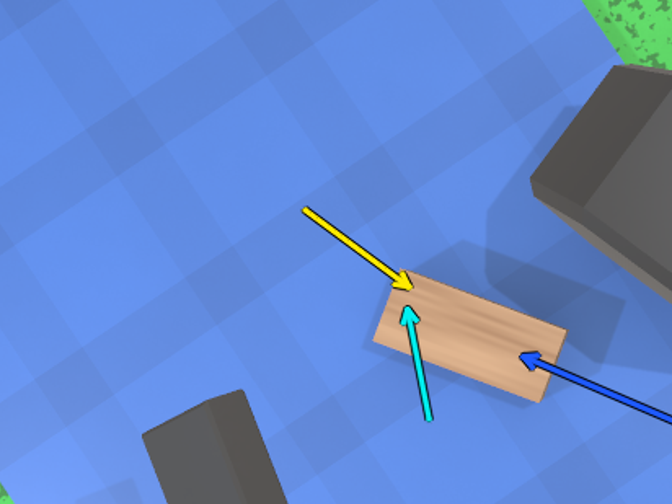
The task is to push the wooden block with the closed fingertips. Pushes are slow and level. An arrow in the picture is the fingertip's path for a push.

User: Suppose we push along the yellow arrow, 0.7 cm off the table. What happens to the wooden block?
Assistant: It slides along with almost no turn.
